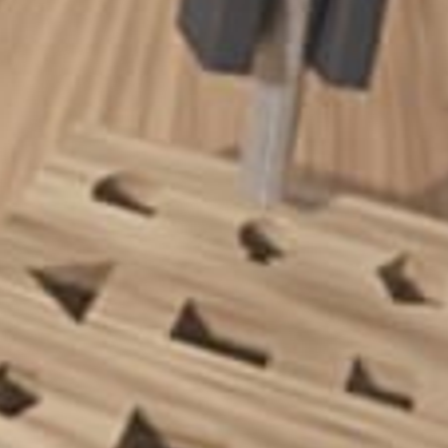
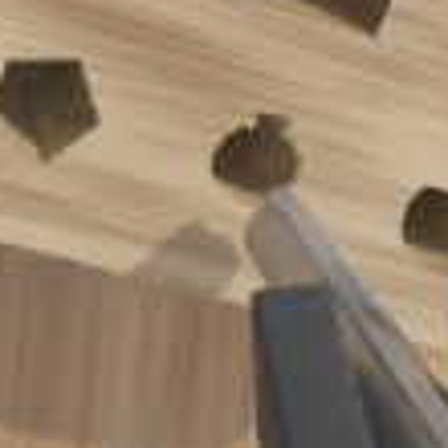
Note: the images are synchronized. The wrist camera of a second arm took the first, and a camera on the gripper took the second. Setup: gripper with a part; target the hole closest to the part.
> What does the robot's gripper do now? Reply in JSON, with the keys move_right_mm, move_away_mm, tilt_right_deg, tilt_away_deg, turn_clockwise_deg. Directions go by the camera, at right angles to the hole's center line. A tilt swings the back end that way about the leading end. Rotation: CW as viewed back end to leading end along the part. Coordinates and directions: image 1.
{"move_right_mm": 1.9, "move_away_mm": -4.2, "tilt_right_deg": 0, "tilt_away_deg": 0, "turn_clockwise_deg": 26}
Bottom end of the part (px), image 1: (262, 190)
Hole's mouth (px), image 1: (268, 237)
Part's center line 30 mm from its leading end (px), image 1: (287, 17)
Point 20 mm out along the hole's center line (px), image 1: (285, 130)
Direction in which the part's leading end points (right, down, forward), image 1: [-0.02, 0.72, 0.69]
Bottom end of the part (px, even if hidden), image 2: (281, 232)
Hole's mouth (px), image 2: (254, 167)
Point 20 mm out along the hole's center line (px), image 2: (322, 266)
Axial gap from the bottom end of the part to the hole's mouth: 5.2 mm
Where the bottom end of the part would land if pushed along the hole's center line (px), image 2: (265, 208)
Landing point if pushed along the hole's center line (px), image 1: (258, 216)
